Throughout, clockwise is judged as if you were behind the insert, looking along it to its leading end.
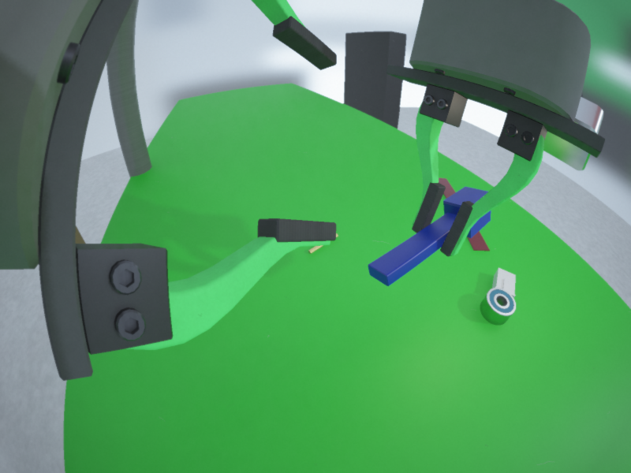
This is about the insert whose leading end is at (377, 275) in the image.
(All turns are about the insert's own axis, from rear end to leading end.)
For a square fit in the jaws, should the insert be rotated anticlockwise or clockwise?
Anticlockwise

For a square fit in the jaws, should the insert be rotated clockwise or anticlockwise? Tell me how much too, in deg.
18° anticlockwise
